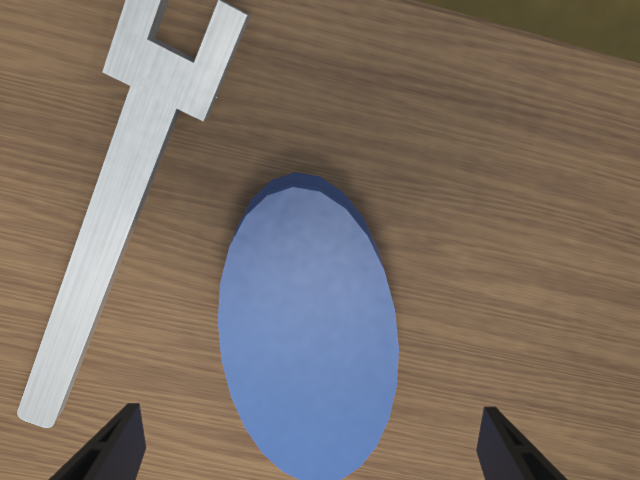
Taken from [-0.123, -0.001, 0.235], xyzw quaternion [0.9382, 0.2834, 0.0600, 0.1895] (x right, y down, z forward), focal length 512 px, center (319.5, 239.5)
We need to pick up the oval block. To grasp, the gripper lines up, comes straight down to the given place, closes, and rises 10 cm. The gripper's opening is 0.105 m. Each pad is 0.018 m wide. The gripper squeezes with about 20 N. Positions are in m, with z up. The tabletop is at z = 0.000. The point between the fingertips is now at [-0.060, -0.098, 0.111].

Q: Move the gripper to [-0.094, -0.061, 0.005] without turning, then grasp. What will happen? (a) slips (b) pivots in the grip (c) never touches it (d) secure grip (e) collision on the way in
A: a

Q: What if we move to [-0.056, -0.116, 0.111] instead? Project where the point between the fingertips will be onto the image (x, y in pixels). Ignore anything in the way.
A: [294, 469]

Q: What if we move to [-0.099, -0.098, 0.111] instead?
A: [201, 370]

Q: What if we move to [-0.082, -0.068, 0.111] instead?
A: [308, 325]

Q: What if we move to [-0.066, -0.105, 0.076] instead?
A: [291, 365]
